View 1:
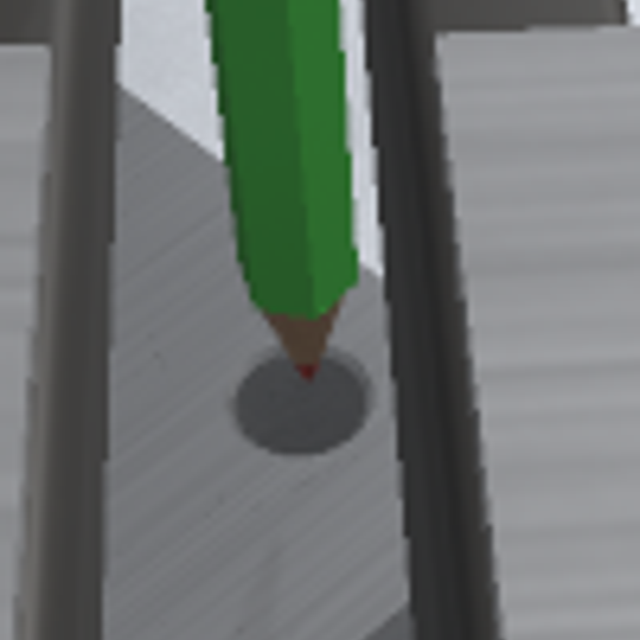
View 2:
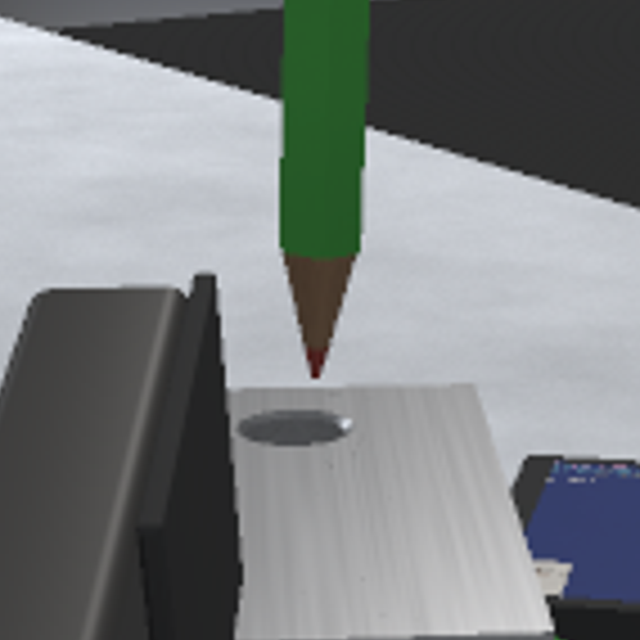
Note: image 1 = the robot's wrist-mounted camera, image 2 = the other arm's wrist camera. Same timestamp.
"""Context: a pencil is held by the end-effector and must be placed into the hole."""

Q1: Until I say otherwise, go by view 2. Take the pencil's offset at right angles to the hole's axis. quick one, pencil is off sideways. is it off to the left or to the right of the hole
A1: to the right
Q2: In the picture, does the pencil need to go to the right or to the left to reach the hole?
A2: It needs to go to the left.
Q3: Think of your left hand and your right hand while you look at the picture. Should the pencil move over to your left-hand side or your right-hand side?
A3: It should move over to the left-hand side.
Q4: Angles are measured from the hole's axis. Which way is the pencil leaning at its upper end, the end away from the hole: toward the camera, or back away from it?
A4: Toward the camera
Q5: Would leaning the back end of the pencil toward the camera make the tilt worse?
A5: Yes
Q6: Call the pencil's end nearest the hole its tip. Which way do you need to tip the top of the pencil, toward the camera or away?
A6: away
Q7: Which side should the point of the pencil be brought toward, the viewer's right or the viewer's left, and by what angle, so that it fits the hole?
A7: The viewer's right, 2°
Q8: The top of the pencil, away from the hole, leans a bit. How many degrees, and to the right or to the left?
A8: 2° to the right
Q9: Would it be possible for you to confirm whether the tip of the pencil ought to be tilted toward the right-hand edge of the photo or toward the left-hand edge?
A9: It ought to be tilted toward the right-hand edge.
